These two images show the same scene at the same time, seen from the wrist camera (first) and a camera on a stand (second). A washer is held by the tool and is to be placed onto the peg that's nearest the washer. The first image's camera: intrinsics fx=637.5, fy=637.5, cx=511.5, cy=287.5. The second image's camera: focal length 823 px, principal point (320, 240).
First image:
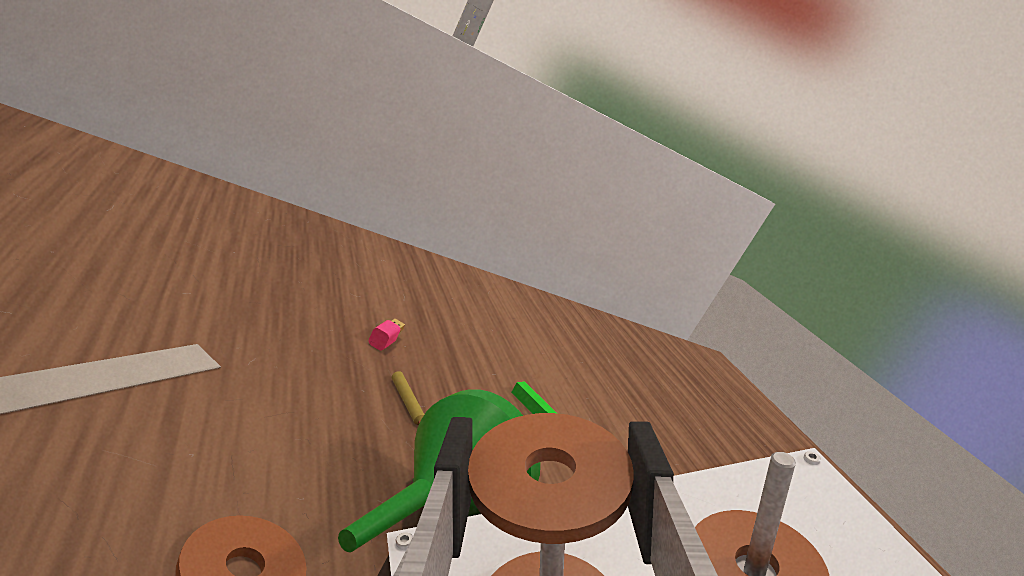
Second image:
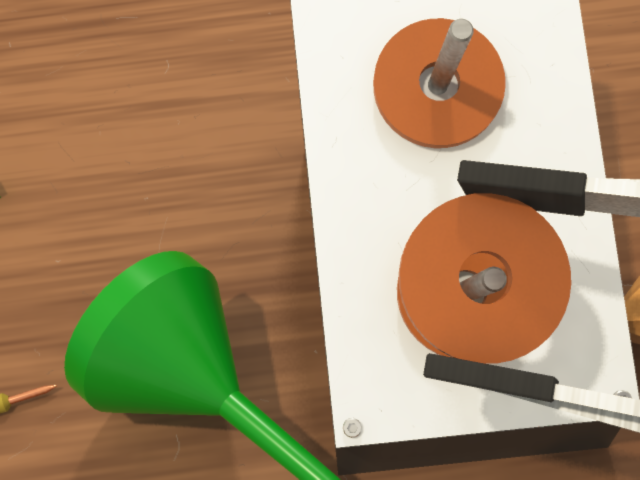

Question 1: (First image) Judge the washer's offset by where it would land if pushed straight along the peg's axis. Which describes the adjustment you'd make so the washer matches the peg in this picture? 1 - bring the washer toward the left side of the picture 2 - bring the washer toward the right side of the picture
2
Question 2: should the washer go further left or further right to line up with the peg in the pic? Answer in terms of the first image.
further right
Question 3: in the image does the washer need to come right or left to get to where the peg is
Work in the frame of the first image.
right
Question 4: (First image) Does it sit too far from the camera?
Yes.
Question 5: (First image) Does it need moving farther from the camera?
No.
